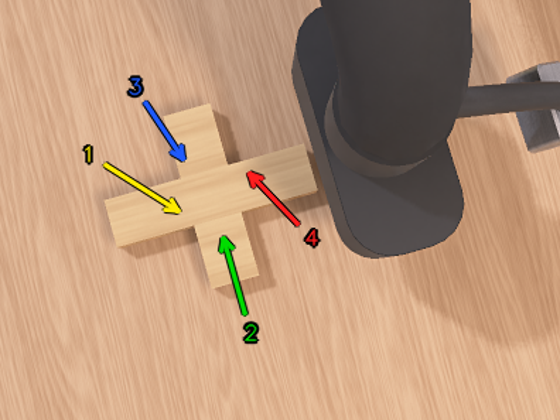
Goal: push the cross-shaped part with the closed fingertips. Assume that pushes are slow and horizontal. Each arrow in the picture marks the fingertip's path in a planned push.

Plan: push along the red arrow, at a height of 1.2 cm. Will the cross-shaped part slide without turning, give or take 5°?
No
